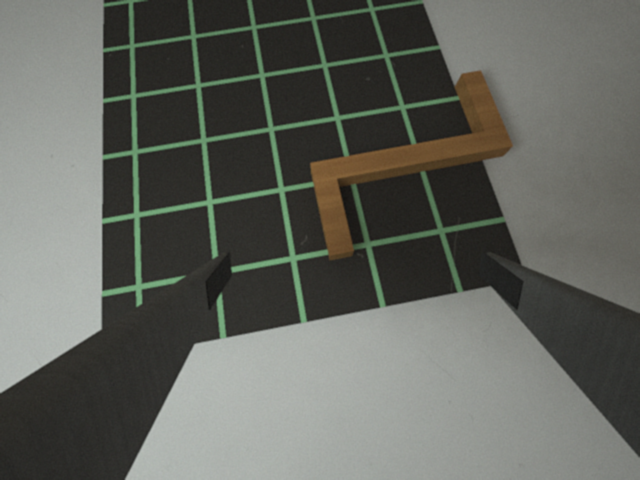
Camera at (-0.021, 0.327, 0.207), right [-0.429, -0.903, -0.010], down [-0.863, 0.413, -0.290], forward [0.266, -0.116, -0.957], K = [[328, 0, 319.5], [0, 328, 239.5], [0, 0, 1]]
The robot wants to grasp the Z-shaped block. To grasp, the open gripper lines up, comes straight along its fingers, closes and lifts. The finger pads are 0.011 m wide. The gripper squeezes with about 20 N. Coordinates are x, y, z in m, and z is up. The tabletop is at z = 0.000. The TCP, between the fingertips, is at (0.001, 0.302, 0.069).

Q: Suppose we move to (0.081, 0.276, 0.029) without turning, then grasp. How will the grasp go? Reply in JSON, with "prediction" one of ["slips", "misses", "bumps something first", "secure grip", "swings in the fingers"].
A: {"prediction": "misses"}
